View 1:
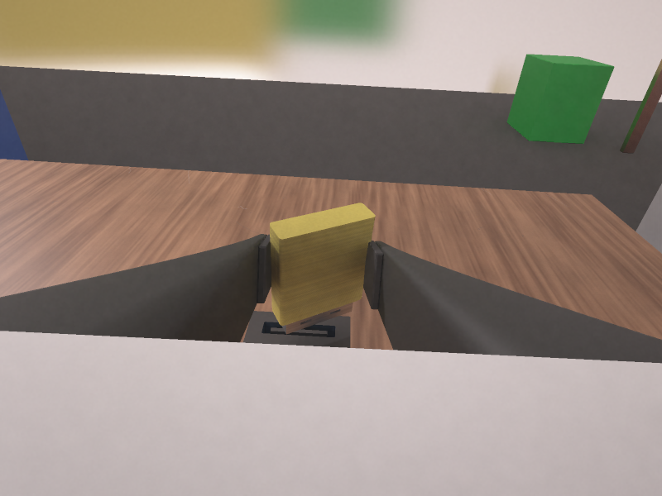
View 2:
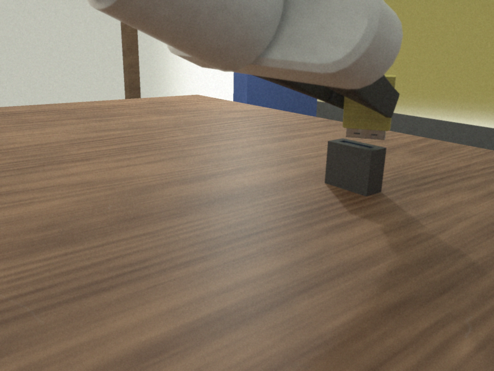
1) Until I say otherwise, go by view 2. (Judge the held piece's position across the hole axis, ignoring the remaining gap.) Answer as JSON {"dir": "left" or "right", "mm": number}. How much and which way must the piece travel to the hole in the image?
{"dir": "left", "mm": 6}
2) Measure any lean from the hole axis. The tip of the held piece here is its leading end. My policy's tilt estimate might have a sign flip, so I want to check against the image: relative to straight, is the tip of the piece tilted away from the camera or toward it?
The tip is tilted away from the camera.
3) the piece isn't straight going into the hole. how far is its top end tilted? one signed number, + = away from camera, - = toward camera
-4.7°
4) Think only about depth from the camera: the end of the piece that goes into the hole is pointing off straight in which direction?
Away from the camera
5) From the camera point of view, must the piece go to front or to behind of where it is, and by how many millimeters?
To behind, 4 mm
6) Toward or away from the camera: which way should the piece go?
Away from the camera
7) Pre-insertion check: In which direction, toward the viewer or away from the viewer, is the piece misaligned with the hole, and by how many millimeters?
Toward the viewer, 4 mm
